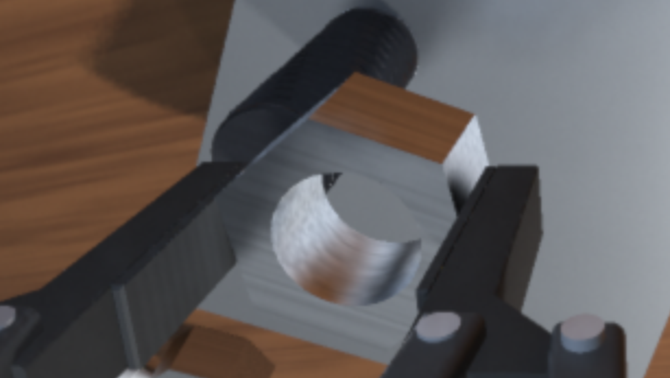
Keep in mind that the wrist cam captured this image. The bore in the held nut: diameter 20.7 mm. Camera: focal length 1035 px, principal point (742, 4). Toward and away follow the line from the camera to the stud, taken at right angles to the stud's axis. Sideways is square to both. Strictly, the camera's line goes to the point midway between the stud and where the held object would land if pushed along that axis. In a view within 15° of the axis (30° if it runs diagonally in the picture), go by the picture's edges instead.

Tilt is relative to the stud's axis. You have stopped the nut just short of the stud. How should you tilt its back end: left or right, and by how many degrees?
Right, 2°

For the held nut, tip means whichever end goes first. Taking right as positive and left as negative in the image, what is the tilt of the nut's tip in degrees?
2°

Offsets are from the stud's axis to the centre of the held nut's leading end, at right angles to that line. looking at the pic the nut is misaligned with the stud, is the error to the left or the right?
to the right
